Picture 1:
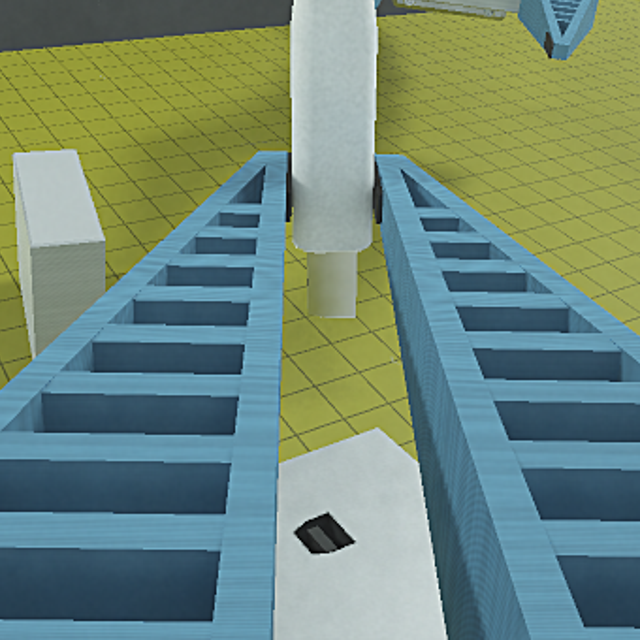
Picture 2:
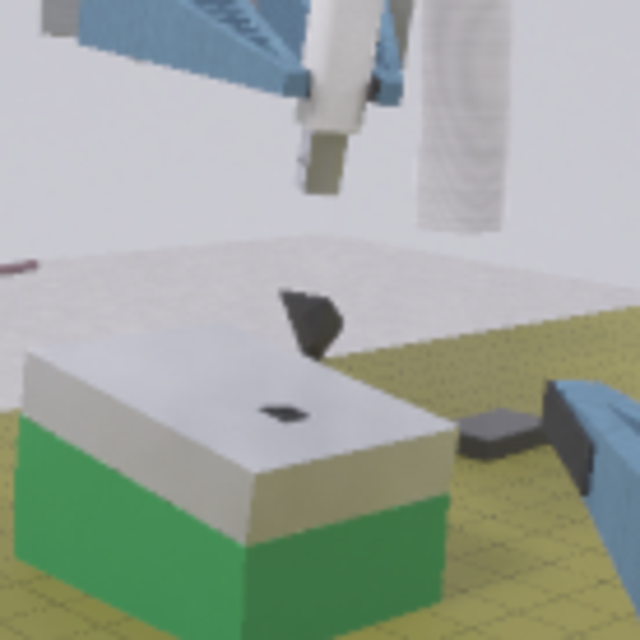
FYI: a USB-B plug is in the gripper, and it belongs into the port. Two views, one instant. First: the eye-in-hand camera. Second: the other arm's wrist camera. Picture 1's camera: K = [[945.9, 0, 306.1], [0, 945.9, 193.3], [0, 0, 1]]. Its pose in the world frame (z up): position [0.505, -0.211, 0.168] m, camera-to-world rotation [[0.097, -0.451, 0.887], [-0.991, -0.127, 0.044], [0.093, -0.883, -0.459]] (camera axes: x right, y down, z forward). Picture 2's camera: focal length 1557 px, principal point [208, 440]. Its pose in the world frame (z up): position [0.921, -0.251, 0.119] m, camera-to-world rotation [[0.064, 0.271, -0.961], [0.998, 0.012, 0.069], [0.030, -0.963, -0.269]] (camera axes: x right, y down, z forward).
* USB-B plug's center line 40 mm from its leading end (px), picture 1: [333, 53]
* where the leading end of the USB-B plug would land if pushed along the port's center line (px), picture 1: [321, 535]
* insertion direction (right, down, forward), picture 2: [-0.11, 0.93, 0.36]
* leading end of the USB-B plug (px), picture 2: [316, 192]
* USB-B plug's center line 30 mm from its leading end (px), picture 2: [342, 29]
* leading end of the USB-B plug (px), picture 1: [330, 305]
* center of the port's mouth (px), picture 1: [322, 535]

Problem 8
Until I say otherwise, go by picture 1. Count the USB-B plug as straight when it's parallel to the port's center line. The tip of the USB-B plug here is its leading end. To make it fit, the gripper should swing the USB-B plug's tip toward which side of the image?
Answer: Left

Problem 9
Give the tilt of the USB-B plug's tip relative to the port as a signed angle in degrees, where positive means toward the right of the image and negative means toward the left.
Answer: +2°
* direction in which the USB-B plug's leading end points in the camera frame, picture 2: [-0.13, 0.94, 0.32]
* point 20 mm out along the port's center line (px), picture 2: [298, 317]

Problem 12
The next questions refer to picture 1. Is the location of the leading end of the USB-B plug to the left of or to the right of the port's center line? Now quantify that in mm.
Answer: left, 0.2 mm

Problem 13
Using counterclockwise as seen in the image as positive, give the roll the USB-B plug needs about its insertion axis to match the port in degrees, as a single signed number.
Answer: 31
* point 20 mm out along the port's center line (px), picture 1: [326, 438]

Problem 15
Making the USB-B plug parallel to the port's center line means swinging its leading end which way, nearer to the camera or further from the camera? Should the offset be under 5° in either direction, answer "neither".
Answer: neither
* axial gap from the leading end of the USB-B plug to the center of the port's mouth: 44.6 mm
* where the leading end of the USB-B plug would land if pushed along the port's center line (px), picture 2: [286, 413]
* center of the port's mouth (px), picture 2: [285, 413]
